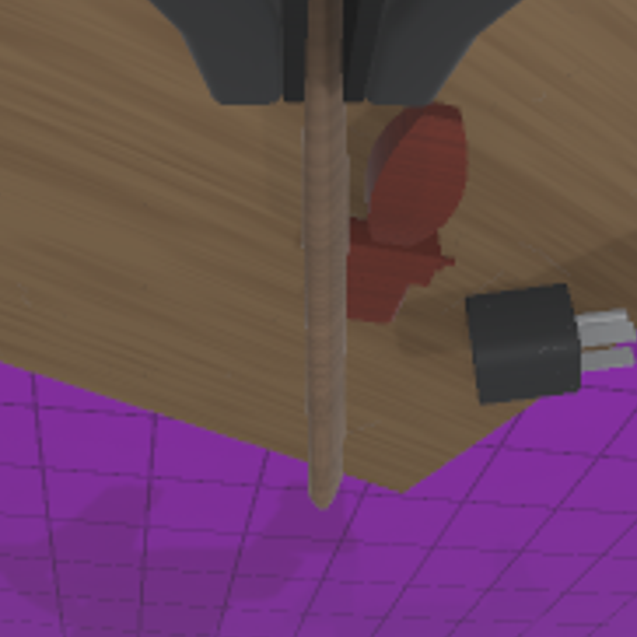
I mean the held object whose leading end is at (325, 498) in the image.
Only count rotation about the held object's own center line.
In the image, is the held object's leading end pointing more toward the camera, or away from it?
Away
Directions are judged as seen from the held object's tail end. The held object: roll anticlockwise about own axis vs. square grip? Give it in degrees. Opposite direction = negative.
-25.1
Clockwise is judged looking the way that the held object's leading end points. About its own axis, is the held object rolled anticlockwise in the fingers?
No
